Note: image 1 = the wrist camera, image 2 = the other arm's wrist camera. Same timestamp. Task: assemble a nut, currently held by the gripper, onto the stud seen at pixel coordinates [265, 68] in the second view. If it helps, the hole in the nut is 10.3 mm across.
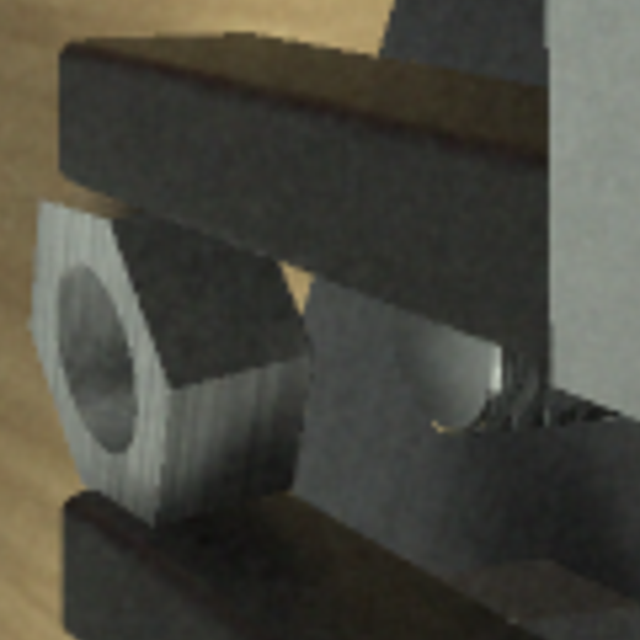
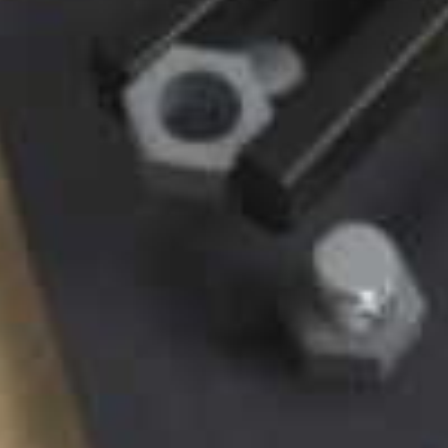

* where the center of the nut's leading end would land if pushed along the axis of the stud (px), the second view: [199, 153]
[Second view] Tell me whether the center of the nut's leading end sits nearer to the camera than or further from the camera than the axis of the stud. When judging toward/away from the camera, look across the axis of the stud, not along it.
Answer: nearer
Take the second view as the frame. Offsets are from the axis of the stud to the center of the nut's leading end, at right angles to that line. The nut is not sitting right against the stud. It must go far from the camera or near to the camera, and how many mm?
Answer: Far from the camera, by 12.5 mm.
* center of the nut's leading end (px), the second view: [197, 139]
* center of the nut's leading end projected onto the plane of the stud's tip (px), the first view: [284, 318]
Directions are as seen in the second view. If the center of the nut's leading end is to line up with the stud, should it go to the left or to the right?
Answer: right
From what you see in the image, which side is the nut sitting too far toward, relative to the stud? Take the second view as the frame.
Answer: The left
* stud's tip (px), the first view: [440, 334]
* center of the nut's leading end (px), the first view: [234, 322]
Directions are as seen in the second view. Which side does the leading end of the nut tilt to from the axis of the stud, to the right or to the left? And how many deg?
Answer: left, 6 degrees
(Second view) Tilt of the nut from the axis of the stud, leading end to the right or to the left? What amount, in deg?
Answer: left, 6 degrees
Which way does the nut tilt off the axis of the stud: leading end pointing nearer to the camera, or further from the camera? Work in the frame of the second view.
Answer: further
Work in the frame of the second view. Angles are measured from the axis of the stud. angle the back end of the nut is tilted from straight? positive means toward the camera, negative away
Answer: +6°
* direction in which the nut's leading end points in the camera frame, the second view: [-0.10, 0.58, 0.81]
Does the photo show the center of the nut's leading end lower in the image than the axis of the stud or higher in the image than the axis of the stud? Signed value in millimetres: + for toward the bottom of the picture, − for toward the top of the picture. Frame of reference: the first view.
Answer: -1.5
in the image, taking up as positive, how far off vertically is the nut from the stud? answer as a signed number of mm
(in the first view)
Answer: +1.5 mm
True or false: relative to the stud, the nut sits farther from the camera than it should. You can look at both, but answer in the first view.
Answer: True
